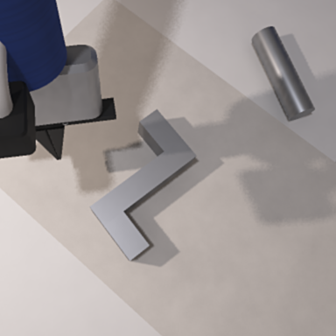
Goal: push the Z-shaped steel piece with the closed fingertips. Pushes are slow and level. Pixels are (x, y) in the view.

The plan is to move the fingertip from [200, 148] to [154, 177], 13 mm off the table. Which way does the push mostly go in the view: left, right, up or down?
left

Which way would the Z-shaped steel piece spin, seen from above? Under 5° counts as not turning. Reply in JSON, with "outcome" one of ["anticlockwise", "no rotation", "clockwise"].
{"outcome": "no rotation"}
